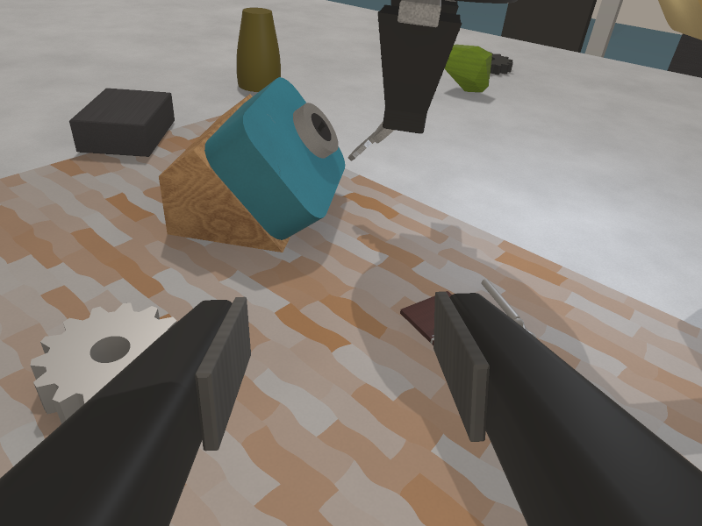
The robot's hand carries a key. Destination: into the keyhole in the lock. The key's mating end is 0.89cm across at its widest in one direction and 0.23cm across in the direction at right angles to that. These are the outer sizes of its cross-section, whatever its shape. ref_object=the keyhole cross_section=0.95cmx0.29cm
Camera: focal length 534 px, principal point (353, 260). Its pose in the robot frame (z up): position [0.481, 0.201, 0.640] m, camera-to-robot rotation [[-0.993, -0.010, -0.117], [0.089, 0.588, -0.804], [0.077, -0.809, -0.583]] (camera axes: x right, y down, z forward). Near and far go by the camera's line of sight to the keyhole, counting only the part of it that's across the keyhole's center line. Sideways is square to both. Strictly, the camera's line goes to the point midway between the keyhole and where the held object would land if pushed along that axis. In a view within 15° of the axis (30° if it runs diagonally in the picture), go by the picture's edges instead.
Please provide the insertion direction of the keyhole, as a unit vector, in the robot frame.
[0.74, -0.19, -0.65]
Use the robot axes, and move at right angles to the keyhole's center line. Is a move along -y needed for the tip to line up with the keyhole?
Yes
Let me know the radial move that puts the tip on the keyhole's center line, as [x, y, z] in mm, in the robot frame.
[9.8, -9.2, 13.9]
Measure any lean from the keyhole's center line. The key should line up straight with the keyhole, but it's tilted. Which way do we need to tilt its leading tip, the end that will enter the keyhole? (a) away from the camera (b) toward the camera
b
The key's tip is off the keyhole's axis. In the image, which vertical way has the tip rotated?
Down
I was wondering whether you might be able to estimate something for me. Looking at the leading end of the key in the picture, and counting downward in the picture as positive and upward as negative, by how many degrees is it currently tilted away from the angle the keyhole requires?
+8°
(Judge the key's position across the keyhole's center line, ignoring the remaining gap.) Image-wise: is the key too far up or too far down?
Too far down
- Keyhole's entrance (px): (321, 127)
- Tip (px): (350, 158)
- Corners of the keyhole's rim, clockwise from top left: (321, 121), (325, 126), (321, 133), (317, 128)
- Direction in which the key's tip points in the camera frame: [-0.63, 0.42, 0.66]
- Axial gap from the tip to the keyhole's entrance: 5 mm
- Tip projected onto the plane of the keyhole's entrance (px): (341, 163)
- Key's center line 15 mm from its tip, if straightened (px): (376, 142)
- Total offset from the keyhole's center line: 19 mm
